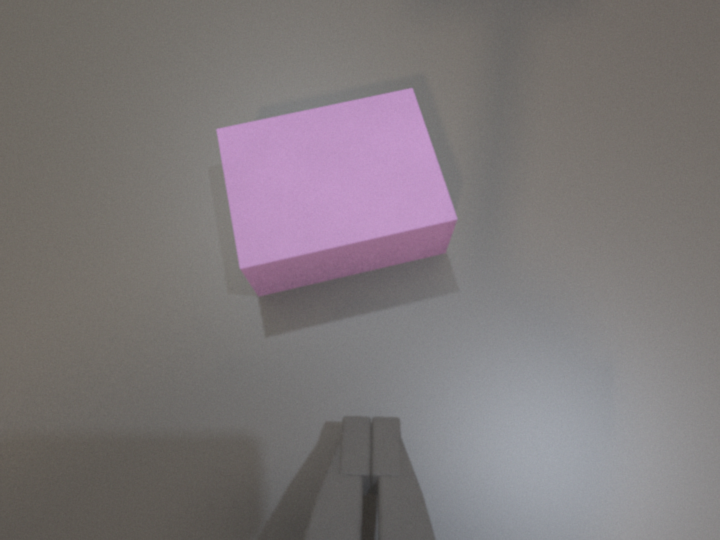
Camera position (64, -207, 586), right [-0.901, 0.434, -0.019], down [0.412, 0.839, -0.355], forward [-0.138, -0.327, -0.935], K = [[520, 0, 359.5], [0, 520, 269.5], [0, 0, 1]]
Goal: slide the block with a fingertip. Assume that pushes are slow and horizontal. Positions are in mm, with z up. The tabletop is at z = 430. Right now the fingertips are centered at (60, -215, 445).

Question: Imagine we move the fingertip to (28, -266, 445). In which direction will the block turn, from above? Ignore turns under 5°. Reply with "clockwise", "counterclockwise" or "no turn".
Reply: counterclockwise

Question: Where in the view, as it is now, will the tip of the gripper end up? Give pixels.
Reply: (390, 221)

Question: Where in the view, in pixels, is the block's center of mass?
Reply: (334, 193)

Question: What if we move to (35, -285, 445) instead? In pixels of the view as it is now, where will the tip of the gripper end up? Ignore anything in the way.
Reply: (342, 180)

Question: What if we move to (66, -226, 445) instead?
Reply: (331, 398)

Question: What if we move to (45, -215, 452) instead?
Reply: (424, 397)
